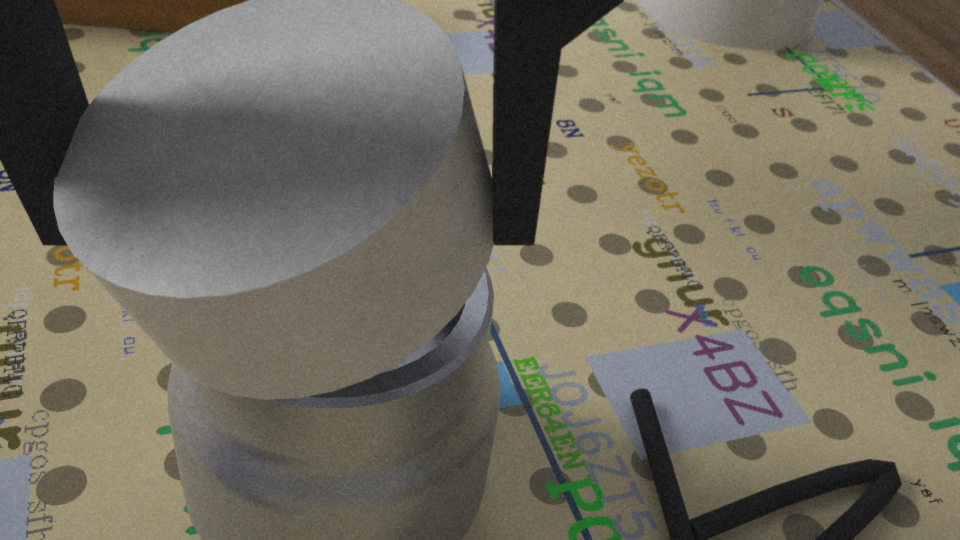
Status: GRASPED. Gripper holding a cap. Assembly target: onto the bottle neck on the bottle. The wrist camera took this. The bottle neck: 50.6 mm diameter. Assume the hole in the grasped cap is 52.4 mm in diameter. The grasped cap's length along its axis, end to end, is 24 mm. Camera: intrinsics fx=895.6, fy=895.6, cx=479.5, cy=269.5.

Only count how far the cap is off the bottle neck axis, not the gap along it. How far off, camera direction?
1 mm too close to the camera.
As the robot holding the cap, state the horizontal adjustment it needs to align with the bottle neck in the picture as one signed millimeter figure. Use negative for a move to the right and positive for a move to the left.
-3 mm
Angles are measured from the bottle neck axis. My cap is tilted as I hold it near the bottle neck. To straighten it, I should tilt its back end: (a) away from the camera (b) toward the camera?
a
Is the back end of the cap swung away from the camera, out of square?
No
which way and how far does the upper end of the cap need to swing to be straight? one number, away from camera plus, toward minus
+9.7°
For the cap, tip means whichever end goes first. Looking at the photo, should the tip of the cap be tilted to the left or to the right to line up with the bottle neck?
To the left.
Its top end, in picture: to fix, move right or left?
right
